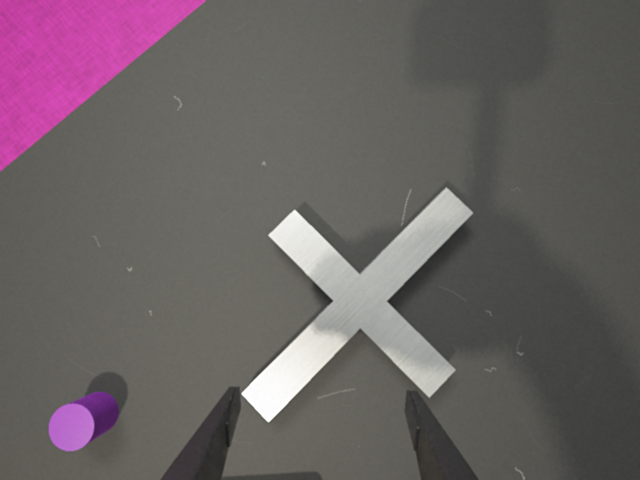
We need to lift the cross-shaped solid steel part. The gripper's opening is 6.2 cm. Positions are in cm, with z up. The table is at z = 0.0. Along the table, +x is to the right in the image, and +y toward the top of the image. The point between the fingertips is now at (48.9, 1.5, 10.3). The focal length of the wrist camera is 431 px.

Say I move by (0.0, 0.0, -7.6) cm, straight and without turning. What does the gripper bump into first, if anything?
Nothing

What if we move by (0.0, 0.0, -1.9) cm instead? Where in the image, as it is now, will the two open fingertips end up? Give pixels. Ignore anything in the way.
(249, 386) and (396, 389)
